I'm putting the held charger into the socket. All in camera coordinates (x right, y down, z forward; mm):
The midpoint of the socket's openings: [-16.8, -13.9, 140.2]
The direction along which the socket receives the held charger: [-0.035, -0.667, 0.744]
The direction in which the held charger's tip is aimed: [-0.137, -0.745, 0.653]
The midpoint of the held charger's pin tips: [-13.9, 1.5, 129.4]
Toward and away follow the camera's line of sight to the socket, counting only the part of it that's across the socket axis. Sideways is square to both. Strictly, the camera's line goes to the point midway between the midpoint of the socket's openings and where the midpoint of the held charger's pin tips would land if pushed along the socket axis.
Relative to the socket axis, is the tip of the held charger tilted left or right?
Left
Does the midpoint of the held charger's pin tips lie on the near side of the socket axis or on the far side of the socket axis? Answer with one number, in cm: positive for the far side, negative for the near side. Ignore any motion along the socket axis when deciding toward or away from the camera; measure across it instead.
0.38
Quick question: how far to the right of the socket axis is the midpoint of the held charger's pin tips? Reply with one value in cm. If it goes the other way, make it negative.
0.28
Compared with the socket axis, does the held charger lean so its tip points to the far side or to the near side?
Near side
